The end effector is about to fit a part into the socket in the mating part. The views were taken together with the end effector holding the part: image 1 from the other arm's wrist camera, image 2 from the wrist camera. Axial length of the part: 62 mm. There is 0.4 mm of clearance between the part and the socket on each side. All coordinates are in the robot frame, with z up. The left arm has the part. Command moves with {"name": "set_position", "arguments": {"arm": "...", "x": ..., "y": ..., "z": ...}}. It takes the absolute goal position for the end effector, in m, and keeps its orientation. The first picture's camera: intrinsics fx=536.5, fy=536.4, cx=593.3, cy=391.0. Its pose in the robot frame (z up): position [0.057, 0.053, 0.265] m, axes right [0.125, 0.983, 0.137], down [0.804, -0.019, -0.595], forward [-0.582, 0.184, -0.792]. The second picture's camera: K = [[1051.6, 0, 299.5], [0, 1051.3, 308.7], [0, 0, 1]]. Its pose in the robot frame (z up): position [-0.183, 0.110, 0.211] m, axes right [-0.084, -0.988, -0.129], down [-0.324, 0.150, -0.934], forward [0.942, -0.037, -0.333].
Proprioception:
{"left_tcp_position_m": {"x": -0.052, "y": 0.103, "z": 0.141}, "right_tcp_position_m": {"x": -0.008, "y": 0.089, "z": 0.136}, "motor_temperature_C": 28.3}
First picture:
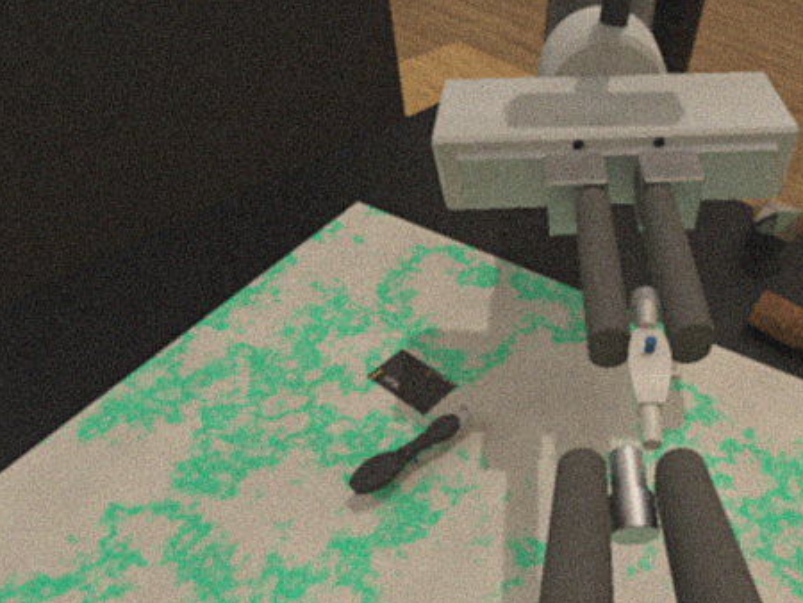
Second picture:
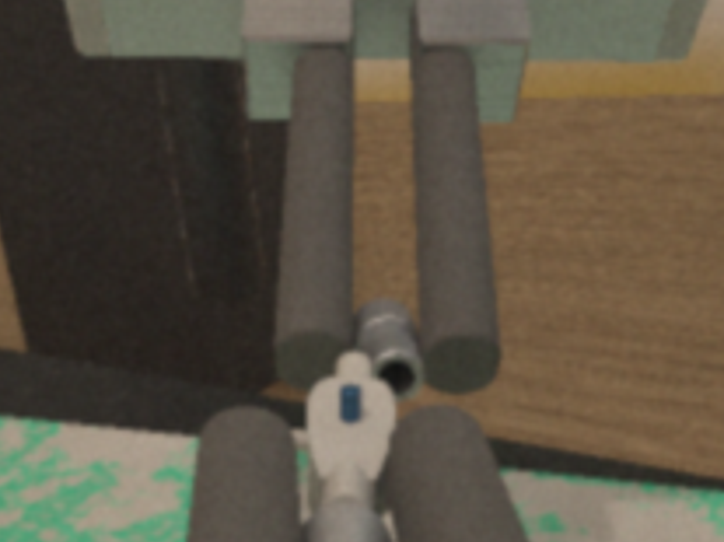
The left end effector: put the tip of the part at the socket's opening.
{"name": "set_position", "arguments": {"arm": "left", "x": -0.051, "y": 0.096, "z": 0.138}}

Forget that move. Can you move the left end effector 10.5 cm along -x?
{"name": "set_position", "arguments": {"arm": "left", "x": -0.157, "y": 0.103, "z": 0.141}}
